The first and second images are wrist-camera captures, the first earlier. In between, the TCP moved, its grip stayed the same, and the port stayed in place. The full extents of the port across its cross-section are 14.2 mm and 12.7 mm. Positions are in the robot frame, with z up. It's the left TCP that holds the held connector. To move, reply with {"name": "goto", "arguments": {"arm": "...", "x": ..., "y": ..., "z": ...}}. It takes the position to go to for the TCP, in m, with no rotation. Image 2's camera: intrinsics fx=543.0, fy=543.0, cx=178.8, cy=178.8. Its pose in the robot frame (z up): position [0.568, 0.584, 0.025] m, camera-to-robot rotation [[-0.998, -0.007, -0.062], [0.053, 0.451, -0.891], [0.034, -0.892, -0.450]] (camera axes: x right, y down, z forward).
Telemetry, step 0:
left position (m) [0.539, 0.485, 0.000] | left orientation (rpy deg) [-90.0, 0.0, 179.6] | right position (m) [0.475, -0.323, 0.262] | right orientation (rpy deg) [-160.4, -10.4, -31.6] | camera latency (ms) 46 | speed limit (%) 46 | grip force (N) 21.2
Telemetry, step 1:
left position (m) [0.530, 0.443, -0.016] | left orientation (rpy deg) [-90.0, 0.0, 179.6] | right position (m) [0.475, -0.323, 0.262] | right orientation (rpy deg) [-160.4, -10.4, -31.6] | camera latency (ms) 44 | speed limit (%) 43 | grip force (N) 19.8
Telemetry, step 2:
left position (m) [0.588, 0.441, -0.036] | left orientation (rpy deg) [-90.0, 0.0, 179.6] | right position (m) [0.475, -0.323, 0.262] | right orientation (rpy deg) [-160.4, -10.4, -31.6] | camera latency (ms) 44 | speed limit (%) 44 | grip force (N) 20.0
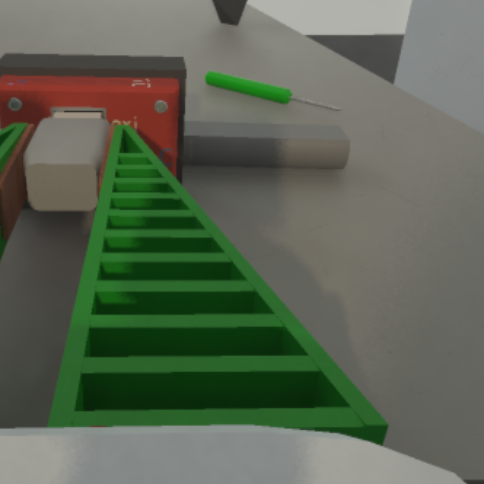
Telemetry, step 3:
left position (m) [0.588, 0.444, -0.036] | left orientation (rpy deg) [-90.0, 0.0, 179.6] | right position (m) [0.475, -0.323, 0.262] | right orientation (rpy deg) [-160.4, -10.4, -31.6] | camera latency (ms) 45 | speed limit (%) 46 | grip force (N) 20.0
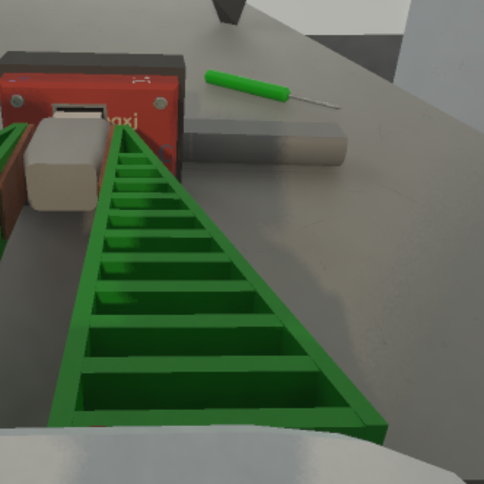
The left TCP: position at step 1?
[0.530, 0.443, -0.016]
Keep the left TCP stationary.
{"name": "goto", "arguments": {"arm": "left", "x": 0.588, "y": 0.444, "z": -0.036}}
